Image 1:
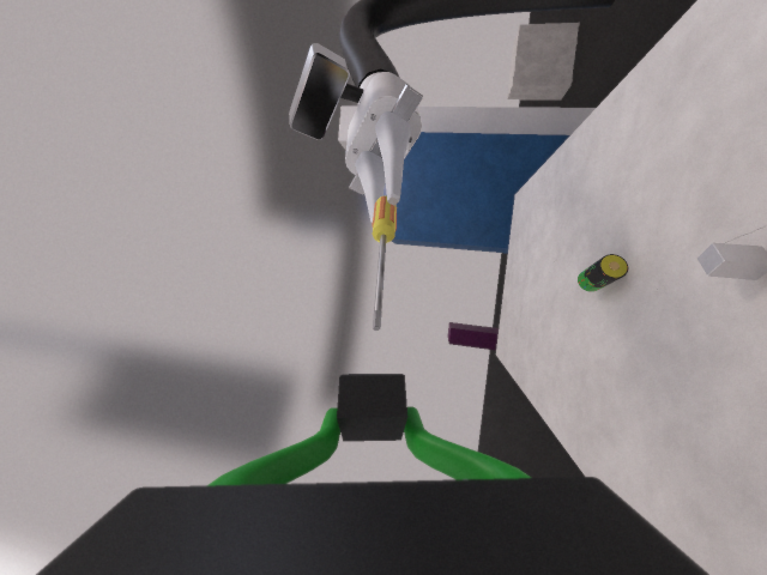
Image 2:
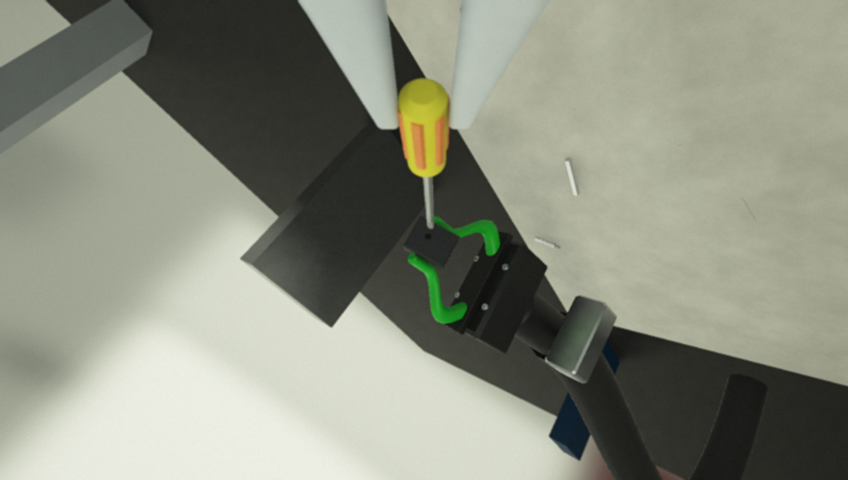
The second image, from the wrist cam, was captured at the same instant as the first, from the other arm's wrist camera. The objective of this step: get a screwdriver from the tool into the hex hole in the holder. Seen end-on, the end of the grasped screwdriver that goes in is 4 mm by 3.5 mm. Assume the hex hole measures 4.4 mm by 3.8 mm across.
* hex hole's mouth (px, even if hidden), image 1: [376, 391]
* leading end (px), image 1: [376, 328]
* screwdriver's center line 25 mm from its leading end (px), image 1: [379, 290]
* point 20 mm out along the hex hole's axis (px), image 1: [376, 348]
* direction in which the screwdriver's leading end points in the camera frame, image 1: [-0.05, 0.71, -0.70]
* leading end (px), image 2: [430, 225]
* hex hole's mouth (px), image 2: [428, 236]
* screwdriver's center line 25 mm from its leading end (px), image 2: [429, 209]
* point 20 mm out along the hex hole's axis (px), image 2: [428, 229]
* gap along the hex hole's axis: 30 mm
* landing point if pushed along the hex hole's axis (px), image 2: [429, 236]
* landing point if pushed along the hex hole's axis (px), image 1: [377, 390]

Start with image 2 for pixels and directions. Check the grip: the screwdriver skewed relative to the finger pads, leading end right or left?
right

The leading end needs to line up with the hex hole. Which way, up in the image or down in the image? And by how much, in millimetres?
0 mm

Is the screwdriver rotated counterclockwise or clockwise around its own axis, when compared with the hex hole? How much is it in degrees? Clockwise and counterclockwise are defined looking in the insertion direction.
Unclear from this view: probably between 4° clockwise and 35° counterclockwise. I'd look again from closer, or from another side.

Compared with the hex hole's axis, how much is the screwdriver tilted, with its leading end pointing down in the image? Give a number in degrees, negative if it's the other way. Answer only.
6

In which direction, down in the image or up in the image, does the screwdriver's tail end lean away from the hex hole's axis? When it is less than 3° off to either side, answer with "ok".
up

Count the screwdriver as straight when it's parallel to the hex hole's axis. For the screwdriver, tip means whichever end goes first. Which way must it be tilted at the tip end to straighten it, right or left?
left

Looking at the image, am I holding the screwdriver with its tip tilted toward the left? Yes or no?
No

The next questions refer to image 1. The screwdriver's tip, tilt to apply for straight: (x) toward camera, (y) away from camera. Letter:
y

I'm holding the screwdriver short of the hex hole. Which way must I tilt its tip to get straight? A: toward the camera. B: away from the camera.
B
